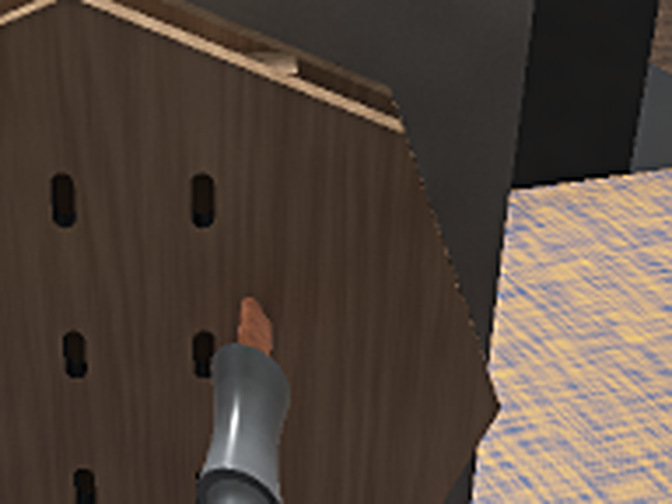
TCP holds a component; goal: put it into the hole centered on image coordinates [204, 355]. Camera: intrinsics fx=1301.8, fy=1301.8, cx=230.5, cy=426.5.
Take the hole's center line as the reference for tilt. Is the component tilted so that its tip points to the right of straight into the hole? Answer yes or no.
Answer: yes
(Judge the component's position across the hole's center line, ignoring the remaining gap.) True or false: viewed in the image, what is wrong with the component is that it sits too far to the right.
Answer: True
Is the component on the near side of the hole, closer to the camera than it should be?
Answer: Yes
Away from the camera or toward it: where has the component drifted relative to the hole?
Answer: Toward it
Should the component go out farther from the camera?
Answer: Yes
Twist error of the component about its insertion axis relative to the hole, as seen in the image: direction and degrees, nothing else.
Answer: counterclockwise 26°
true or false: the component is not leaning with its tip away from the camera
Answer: true
